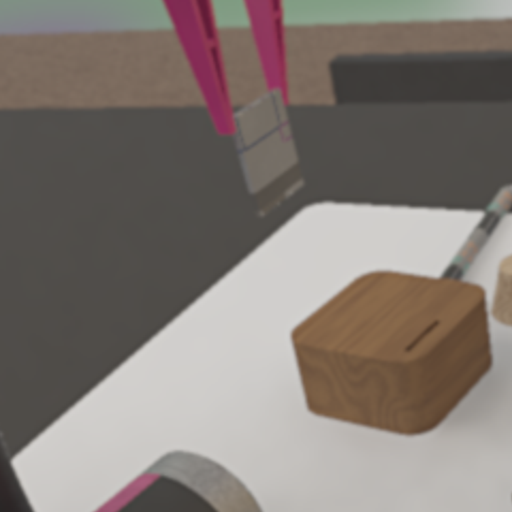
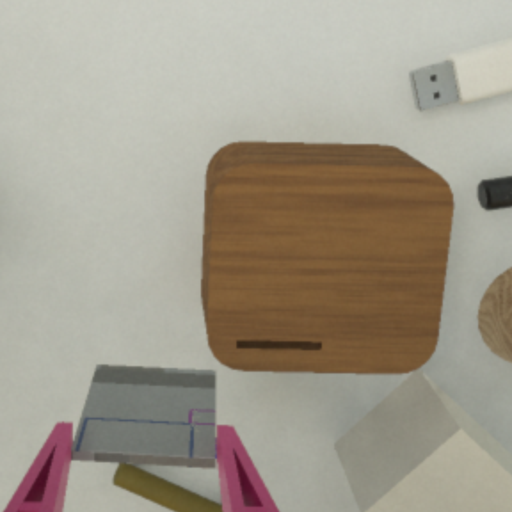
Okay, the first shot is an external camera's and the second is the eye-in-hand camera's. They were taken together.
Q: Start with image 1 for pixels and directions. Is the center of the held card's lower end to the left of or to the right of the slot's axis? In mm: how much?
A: Left, 40 mm
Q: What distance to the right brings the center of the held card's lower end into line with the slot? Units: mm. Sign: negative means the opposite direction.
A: 40
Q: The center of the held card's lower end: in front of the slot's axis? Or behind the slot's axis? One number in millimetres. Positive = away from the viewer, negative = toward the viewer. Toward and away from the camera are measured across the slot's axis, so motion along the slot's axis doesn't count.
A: -14
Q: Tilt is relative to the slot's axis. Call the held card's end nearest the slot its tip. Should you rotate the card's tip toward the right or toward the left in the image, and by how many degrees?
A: Toward the left, 2.2°
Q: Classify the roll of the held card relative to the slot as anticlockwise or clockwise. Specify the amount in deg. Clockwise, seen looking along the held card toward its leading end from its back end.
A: 0.0 deg
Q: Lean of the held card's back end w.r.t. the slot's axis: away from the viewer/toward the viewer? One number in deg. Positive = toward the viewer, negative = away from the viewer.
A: 3.1
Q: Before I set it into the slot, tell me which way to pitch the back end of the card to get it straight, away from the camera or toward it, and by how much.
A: Away from the camera by 3.1°
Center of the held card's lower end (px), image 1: [280, 200]
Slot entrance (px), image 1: [422, 335]
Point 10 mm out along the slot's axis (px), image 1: [419, 312]
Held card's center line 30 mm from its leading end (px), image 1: [256, 109]
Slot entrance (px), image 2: [279, 345]
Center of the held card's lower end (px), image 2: [155, 371]
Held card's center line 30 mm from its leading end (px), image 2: [144, 452]
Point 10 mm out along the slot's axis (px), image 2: [284, 360]
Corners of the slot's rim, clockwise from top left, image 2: [236, 340], [321, 341], [321, 350], [236, 348]
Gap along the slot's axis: 66 mm
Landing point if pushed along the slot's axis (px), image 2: [155, 265]
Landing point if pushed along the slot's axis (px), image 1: [319, 372]
